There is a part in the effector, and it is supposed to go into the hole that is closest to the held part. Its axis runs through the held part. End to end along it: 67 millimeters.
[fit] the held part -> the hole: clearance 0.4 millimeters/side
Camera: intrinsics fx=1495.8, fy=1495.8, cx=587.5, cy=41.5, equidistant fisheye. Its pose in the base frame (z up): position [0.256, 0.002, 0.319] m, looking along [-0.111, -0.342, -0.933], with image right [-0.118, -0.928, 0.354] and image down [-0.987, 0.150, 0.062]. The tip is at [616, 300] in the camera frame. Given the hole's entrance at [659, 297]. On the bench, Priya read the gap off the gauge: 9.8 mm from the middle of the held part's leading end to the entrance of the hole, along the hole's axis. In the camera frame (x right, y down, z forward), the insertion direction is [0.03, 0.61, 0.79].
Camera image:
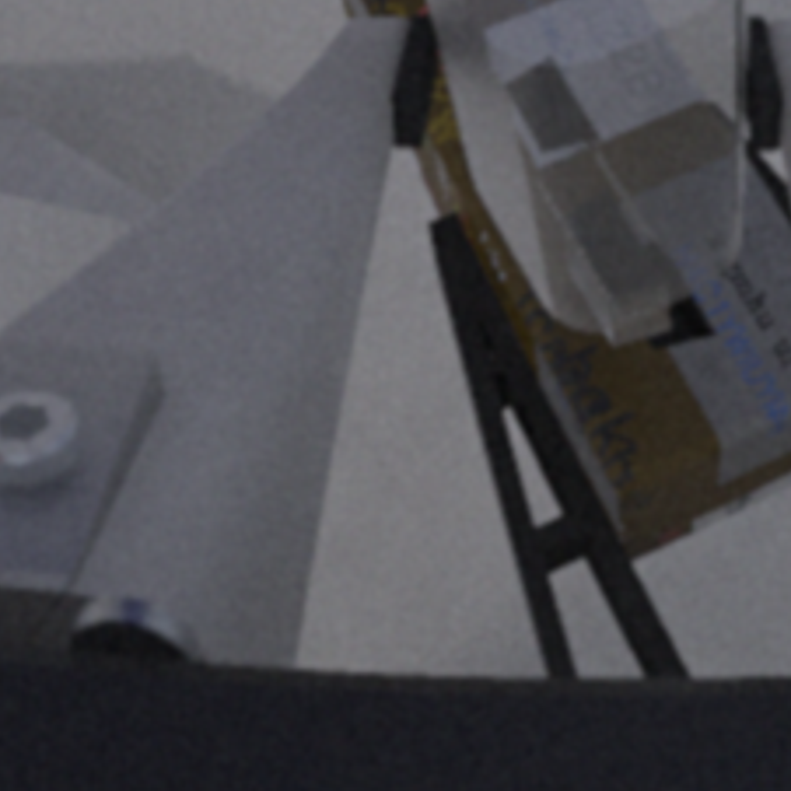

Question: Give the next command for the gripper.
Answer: Tilt the part's back end 2 deg to the right, pivoting on its tip. Shift the part 0.0050 m to the right and 0.0055 m further from the camera. Then guide it straight in.
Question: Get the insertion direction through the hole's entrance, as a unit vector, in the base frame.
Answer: [-0.69, -0.21, -0.69]
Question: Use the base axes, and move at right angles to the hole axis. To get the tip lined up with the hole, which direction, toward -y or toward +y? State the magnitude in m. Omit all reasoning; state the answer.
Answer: 0.0065 m -y
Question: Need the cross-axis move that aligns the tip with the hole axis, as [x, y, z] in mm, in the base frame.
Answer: [3.4, -6.5, -1.4]
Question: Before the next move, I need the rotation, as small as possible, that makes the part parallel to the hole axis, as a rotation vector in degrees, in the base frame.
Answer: [2, 0, -2]
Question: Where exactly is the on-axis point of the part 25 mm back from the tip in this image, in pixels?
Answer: [602, 188]
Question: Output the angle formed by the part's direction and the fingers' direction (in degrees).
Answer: 62
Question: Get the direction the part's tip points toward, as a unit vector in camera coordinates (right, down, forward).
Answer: [0.07, 0.59, 0.80]
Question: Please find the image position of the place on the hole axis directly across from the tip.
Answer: [660, 258]
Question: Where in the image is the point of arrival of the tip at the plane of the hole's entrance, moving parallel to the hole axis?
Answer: [617, 338]
